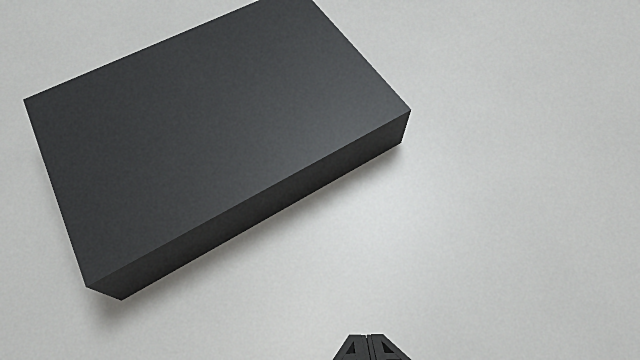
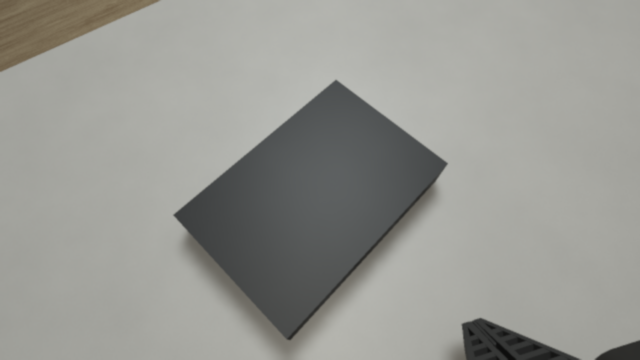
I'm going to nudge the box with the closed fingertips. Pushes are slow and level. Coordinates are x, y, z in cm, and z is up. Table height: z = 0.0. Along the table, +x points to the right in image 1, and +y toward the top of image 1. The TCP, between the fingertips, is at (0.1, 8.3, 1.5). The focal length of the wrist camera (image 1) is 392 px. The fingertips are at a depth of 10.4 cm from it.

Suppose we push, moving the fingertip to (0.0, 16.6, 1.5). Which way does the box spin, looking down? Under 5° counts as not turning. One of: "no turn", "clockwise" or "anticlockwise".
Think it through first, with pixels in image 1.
The push goes from (366, 356) to (350, 105).
In image 1, it goes mostly up.
The center of mass is at (220, 122). Projected to the push's height, it's at (217, 115).
The push's line passes right of the center of mass.
Pushing up, right of the center of mass, turns it counterclockwise.
Answer: anticlockwise

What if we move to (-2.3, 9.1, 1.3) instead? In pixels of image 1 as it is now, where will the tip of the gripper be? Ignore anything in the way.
(279, 326)
